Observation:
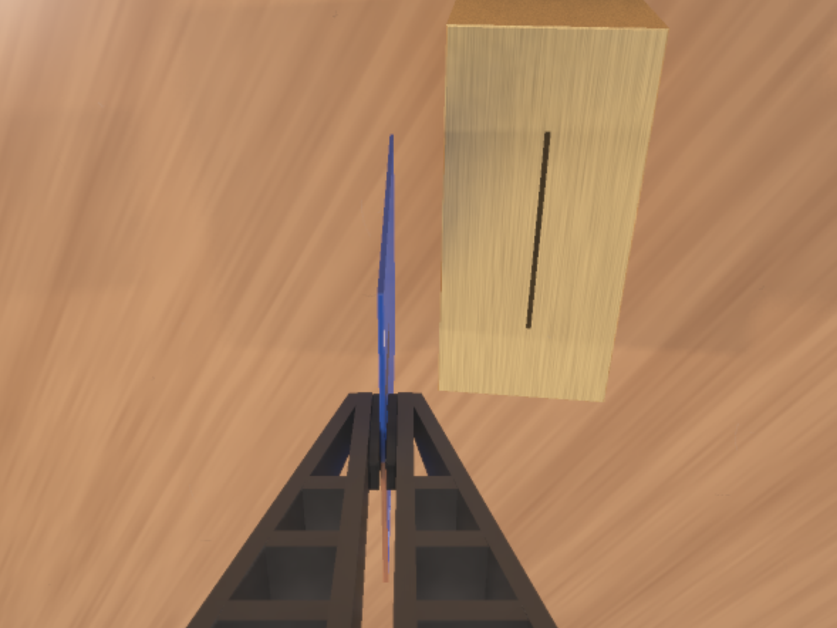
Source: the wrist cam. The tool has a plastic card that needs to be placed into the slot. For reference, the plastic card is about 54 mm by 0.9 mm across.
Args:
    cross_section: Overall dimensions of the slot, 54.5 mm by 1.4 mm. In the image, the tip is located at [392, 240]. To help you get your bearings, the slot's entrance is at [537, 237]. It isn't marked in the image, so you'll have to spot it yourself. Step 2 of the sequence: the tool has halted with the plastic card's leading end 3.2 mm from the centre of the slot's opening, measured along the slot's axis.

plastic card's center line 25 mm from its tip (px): [390, 282]
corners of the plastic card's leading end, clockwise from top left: [389, 140], [393, 140], [395, 328], [391, 328]
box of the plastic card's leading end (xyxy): [389, 140, 395, 328]
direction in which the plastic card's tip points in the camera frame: [0.00, -0.47, 0.88]
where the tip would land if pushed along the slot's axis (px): [394, 235]

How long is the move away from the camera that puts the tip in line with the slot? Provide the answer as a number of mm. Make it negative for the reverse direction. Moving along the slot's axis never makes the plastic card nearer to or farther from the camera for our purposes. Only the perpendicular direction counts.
-4

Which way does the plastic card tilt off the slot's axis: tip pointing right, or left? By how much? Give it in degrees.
7° left

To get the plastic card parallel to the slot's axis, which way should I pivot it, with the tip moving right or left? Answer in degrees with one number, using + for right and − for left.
7

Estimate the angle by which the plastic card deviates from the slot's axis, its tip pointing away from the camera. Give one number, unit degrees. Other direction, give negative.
5

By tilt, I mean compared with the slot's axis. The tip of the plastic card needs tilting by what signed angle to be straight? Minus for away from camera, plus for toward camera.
+5°
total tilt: 8°
